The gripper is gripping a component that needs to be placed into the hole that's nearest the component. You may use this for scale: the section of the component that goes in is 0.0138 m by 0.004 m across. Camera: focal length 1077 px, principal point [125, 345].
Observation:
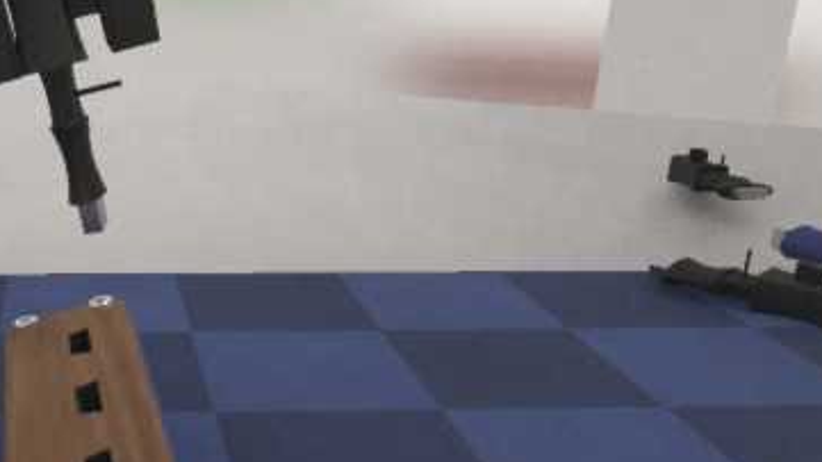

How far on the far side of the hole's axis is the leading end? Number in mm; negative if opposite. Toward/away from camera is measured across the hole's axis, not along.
2.0

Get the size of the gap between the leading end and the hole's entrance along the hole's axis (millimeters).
22.3 mm

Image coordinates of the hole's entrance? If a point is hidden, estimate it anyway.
[79, 341]

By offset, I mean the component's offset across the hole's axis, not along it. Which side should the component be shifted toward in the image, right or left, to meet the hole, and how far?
Left, 9.8 mm

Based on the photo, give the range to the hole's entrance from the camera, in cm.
22.8 cm

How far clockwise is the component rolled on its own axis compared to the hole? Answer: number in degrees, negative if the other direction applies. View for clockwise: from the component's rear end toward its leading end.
7

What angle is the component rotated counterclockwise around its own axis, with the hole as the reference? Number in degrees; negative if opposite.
-7

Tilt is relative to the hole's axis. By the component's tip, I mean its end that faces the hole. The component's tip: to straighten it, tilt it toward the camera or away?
Away, by 7°.

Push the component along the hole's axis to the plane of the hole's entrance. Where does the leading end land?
[122, 326]

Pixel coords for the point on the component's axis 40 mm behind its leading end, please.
[46, 31]

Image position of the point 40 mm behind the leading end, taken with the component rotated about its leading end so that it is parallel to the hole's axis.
[43, 32]

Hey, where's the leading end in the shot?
[96, 228]

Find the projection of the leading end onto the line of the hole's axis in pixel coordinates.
[51, 243]

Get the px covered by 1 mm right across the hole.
4.7
